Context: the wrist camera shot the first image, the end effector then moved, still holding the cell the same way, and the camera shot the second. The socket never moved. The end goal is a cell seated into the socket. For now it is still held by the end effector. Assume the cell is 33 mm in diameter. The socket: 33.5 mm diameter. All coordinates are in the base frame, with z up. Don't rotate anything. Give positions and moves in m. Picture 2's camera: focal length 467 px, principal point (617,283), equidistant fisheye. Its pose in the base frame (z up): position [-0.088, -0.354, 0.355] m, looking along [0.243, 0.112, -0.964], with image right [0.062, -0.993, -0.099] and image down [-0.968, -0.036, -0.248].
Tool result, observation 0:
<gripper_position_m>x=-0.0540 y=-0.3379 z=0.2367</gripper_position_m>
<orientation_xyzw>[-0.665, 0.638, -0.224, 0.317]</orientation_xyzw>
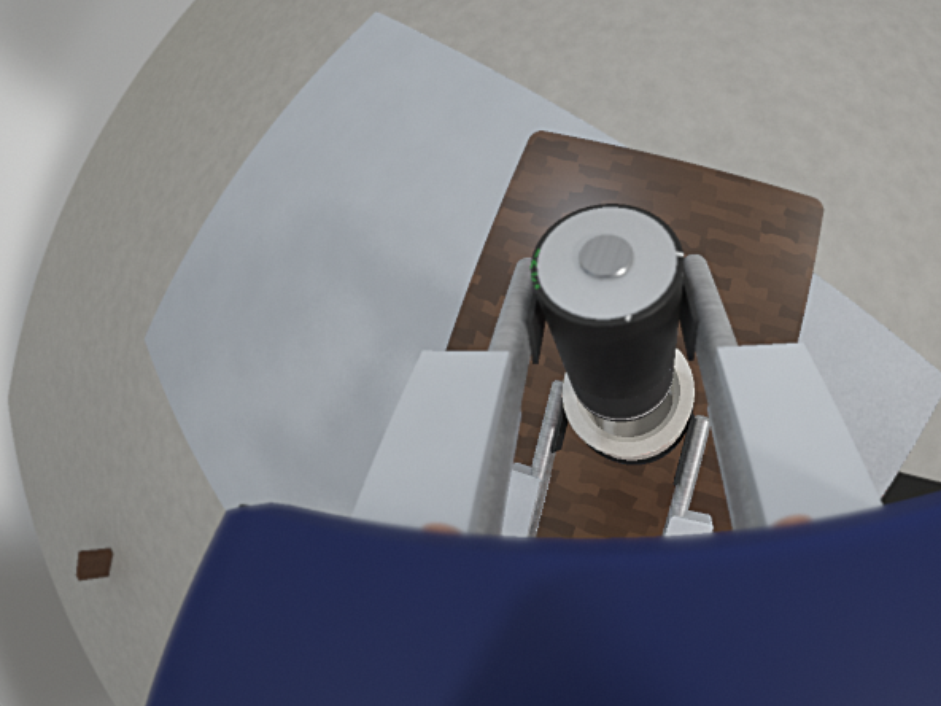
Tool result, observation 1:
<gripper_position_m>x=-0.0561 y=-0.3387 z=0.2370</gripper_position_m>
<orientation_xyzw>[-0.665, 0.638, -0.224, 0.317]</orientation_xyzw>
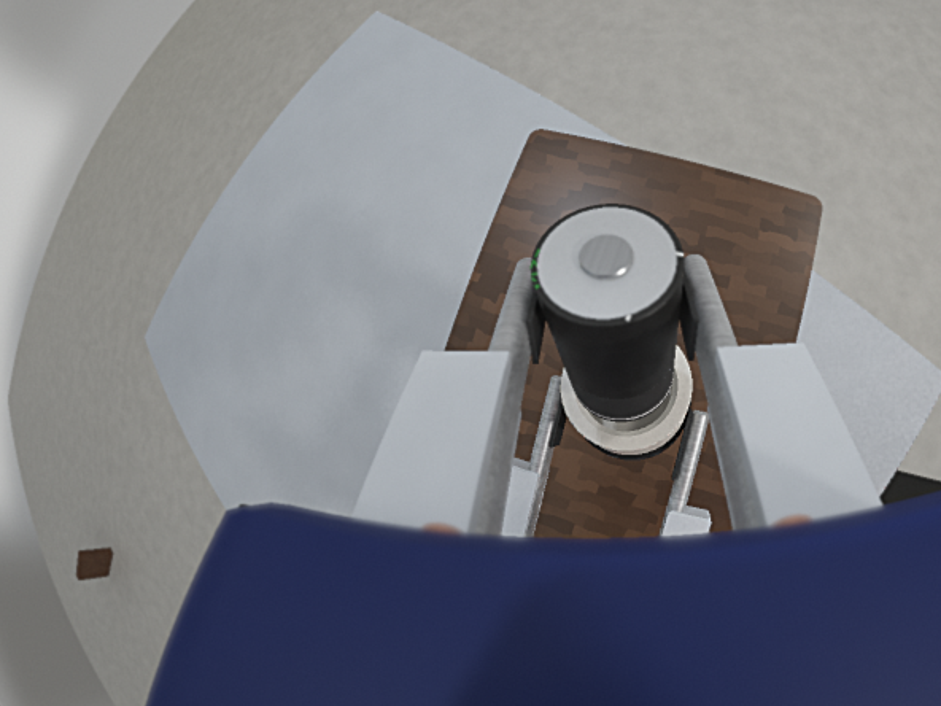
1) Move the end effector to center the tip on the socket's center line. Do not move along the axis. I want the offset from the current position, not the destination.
x=0.0000 y=0.0001 z=0.0000
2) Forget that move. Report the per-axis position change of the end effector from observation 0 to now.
x=-0.0021 y=-0.0008 z=0.0003
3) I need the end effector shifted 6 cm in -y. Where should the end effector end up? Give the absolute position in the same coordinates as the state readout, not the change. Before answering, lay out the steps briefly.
Now at x=-0.0561 y=-0.3387 z=0.2370
Move by x=0.0000 y=-0.0600 z=0.0000
x: -0.0561 + 0.0000 = -0.0561
y: -0.3387 - 0.0600 = -0.3987
z: 0.2370 + 0.0000 = 0.2370
Answer: x=-0.0561 y=-0.3987 z=0.2370
